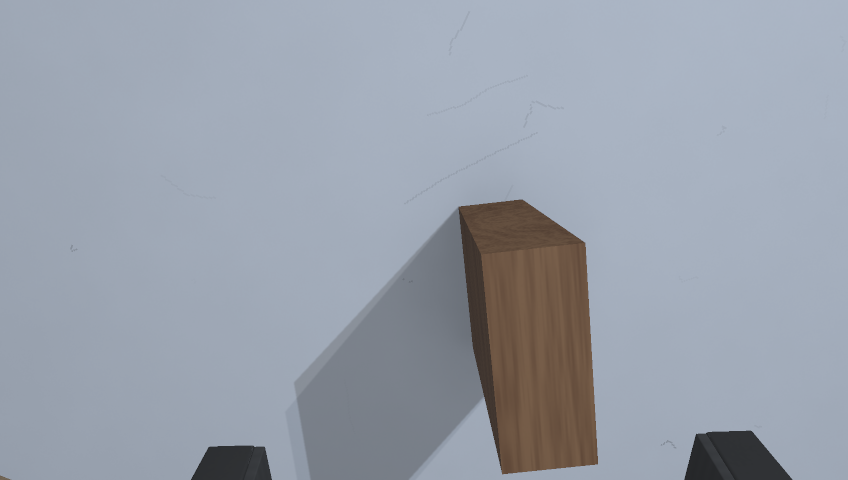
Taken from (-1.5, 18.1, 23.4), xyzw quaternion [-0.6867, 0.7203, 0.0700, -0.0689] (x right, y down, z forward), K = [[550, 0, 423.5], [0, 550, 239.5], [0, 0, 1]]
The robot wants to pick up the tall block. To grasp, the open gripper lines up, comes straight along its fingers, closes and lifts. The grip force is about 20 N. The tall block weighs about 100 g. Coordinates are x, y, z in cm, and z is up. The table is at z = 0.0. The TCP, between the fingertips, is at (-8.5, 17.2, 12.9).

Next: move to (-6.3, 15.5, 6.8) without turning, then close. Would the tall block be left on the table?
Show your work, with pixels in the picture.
Open fingertips: (370, 287) and (653, 278)
Their height above the table: 6.8 cm
Way in: clear.
The fingers overlap it by 2.8 cm from their tips.
Width at the pads: 2.8 cm
Once gripped, the pads press on it head-on.
Weight: about 100 g
Center of mass: (514, 309)
The pads can hold that.
Answer: No.
